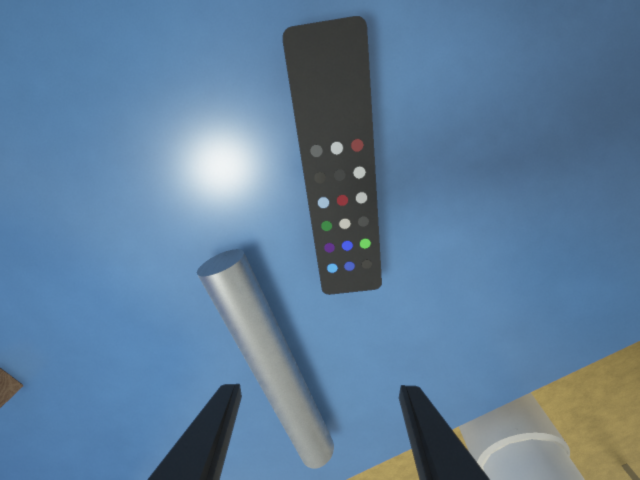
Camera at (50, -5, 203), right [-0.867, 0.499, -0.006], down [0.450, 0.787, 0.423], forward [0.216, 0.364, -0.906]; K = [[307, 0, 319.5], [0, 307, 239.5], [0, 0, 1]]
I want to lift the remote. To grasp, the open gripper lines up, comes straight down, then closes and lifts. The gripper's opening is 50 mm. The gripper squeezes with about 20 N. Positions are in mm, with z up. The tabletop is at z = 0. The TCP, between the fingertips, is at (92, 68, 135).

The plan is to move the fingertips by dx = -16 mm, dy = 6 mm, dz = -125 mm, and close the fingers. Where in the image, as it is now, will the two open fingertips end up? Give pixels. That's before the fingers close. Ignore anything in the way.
(308, 228) and (382, 228)

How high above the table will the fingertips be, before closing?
10 mm

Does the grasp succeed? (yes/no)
yes

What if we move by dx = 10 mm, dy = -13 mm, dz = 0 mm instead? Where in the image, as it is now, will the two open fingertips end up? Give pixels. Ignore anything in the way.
(188, 375) and (350, 376)

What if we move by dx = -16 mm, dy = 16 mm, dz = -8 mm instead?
(311, 380) and (454, 381)
